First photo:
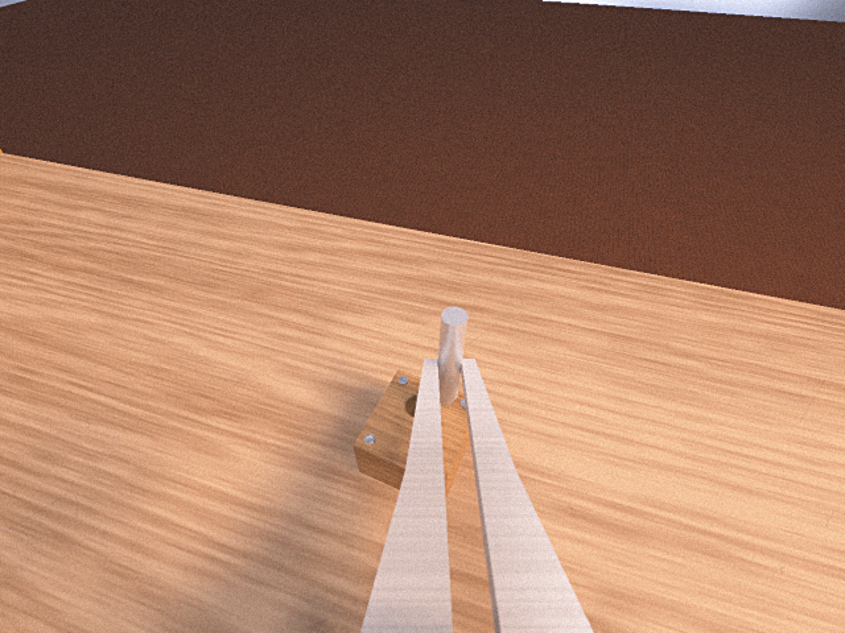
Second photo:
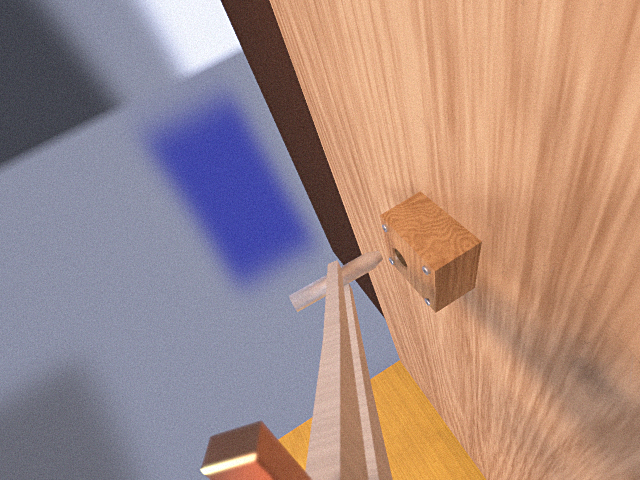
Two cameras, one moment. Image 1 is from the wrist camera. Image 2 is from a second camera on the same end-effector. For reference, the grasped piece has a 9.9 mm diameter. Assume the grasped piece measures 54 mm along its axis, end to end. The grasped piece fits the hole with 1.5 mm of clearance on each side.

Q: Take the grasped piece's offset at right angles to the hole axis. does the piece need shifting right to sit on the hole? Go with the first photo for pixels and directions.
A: no

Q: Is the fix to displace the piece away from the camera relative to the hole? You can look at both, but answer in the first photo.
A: Yes

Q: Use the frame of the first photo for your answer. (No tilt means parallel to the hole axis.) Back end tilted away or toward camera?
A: away
